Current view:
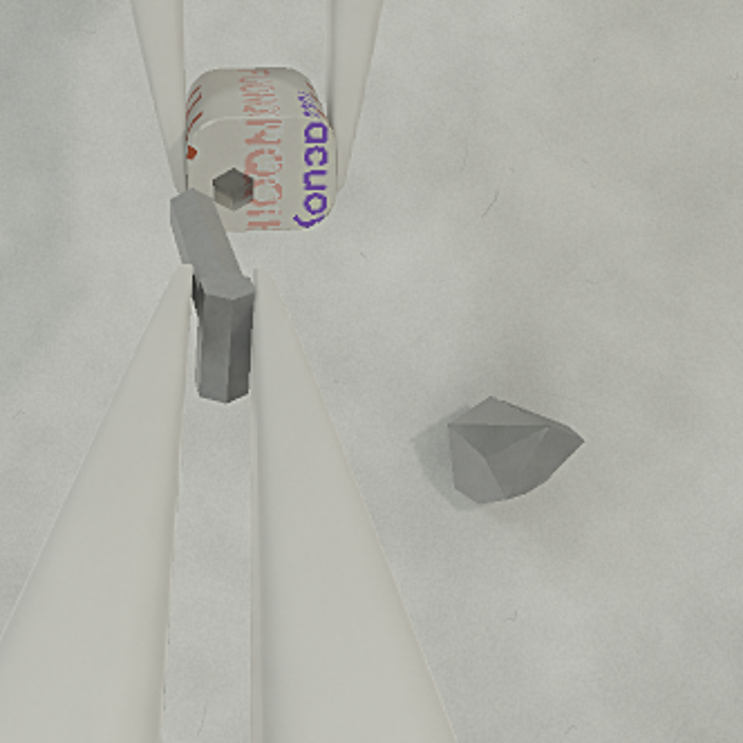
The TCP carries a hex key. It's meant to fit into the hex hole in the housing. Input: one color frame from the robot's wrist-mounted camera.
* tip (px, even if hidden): (190, 208)
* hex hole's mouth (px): (233, 189)
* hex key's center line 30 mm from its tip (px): (223, 303)
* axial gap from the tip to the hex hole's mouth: 22.0 mm
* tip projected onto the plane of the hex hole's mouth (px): (189, 159)

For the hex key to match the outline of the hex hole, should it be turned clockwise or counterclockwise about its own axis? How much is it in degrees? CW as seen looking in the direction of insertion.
counterclockwise, 3.6 degrees

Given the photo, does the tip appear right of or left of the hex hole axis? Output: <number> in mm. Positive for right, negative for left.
-7.5

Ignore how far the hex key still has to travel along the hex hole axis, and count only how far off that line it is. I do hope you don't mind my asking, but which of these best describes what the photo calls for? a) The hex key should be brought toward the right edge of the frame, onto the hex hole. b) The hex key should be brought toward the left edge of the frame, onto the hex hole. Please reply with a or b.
a

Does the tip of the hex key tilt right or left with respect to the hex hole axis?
left

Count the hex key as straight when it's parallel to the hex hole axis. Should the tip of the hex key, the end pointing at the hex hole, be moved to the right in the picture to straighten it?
Yes

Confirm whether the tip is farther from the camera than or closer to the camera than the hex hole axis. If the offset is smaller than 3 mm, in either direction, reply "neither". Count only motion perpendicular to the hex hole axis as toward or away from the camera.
closer

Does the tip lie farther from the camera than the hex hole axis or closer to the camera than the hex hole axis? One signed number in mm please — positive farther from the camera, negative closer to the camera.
-6.6
